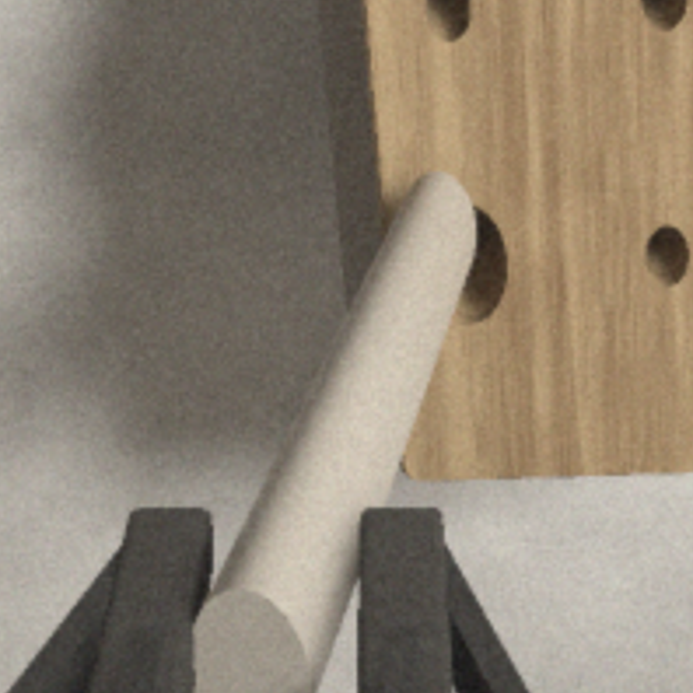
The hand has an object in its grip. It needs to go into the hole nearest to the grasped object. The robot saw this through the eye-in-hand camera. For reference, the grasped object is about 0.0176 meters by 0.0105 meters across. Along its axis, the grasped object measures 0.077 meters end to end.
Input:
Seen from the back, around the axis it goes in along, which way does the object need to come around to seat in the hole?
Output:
Counterclockwise
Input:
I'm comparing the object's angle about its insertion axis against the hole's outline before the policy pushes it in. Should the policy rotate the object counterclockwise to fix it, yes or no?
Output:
Yes.
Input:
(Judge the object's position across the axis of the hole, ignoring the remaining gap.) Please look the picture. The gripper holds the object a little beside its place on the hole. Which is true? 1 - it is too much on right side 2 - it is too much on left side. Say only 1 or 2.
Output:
2
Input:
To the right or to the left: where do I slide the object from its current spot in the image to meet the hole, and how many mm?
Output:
To the right, 3.5 mm
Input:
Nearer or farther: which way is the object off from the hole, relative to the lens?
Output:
Nearer
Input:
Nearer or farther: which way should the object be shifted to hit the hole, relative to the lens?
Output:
Farther
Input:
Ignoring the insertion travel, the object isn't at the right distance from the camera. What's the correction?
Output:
Move it farther from the camera.
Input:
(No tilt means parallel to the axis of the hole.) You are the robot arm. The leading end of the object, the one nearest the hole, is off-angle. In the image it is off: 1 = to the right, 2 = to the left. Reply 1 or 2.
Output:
1
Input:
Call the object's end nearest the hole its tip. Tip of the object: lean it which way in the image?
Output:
Left
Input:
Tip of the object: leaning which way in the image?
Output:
Right
